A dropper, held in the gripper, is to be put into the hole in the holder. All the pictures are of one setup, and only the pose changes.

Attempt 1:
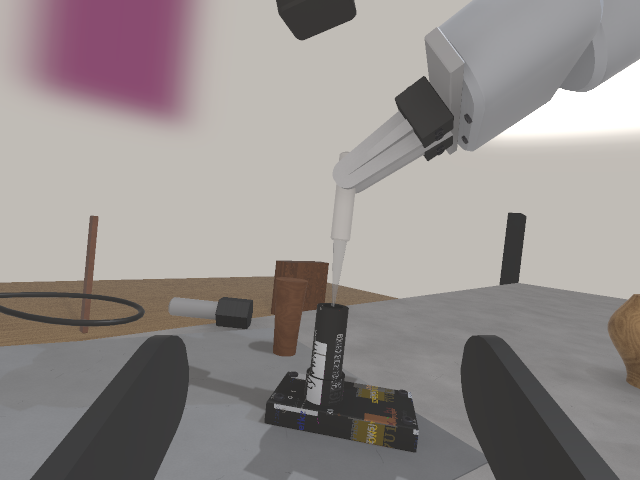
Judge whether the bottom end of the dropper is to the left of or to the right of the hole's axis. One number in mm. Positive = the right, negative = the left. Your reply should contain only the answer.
0

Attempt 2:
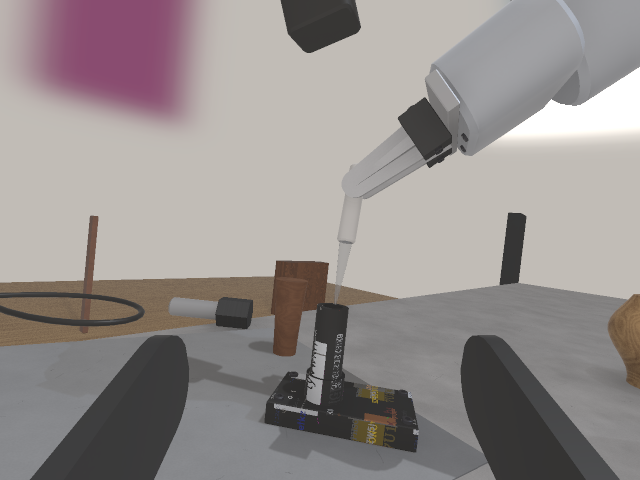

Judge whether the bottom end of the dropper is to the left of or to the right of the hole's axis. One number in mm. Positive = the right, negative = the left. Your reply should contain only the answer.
1

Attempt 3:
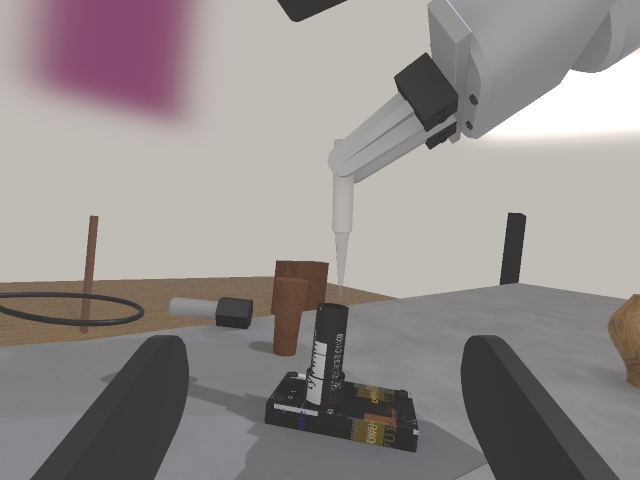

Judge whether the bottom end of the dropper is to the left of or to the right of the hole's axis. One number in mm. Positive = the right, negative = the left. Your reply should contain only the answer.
4

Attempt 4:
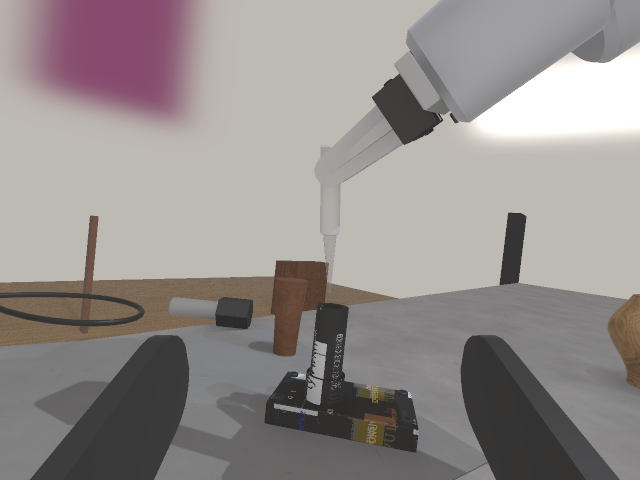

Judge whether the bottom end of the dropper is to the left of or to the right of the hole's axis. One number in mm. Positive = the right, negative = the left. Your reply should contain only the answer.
-3

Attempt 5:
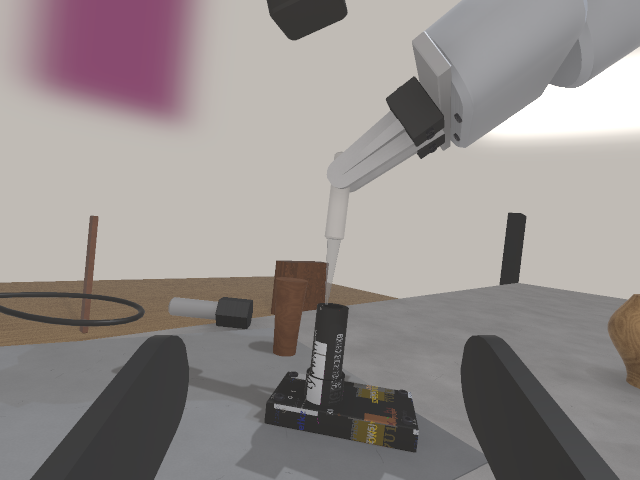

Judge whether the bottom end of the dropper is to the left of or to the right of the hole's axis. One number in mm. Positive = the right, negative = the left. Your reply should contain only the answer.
-4

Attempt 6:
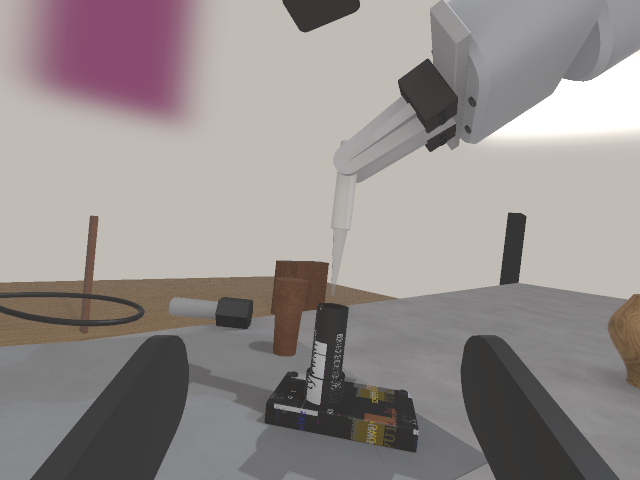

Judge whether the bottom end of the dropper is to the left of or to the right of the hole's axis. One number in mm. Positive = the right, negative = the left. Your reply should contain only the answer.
-1

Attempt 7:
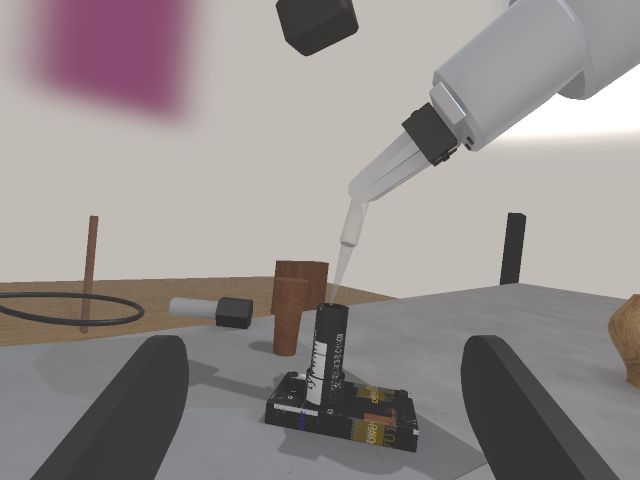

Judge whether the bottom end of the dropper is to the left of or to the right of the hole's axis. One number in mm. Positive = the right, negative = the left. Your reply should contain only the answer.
-1

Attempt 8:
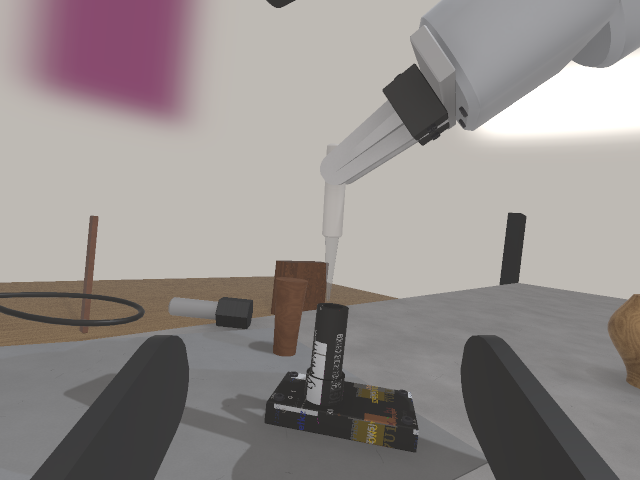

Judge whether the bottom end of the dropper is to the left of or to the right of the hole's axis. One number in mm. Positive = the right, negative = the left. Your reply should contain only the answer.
-3
